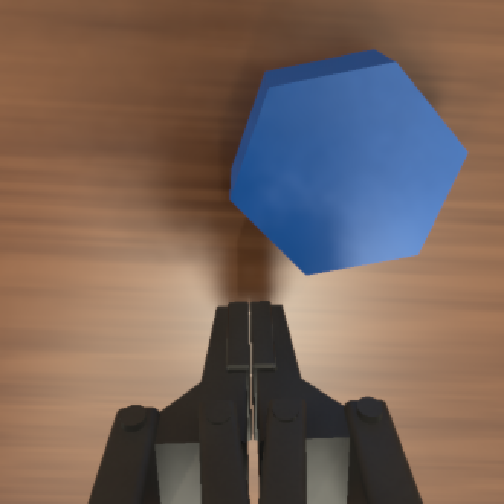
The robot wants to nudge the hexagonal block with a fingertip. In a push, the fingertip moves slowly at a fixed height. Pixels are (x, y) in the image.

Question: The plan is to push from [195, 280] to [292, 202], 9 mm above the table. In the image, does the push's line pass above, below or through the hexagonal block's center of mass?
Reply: Through it

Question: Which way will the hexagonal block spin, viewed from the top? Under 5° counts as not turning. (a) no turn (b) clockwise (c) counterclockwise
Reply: a
